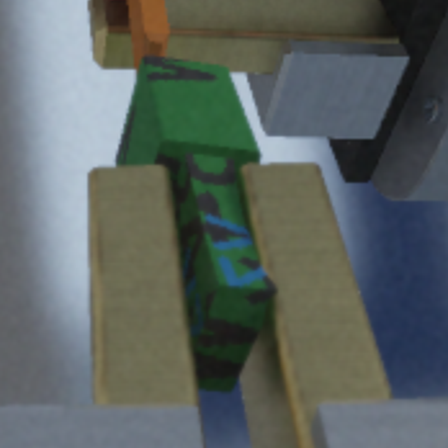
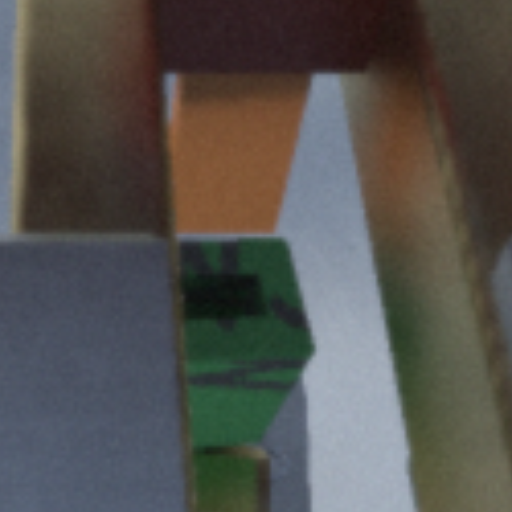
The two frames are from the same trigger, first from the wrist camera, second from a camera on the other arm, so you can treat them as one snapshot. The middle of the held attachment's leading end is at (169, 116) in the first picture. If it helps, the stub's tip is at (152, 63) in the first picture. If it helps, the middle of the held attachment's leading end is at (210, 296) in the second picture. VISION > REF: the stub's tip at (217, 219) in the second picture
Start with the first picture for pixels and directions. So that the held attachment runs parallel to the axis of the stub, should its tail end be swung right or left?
Left

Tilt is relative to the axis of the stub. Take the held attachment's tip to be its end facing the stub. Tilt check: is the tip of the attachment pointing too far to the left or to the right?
left

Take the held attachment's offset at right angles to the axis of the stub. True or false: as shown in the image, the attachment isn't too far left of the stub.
True

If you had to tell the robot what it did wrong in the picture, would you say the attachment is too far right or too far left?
I'd say it's too far right.

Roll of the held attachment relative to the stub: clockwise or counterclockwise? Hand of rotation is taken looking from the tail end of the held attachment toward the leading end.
Clockwise

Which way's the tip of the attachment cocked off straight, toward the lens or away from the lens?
Away

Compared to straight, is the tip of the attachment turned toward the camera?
No

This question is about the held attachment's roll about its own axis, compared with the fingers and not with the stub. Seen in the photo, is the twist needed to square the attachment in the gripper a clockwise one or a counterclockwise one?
It's a counterclockwise twist.

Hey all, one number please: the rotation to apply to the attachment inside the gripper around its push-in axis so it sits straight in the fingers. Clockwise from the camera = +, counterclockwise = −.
-11°

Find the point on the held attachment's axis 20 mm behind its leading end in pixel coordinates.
(191, 205)

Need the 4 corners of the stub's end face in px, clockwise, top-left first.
(150, 41), (162, 42), (155, 84), (143, 83)

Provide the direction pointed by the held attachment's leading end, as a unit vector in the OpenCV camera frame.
[-0.04, -0.61, 0.79]

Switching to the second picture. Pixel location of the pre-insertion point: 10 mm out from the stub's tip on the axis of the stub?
(207, 273)

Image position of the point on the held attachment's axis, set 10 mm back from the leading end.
(188, 345)

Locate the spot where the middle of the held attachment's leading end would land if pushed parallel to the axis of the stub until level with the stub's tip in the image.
(222, 234)

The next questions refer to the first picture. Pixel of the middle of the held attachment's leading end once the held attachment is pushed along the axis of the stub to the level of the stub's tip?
(162, 65)

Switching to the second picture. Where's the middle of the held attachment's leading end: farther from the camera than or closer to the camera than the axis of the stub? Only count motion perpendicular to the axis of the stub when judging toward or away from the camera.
Closer

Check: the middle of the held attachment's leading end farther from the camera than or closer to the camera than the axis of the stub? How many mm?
1.4 mm closer
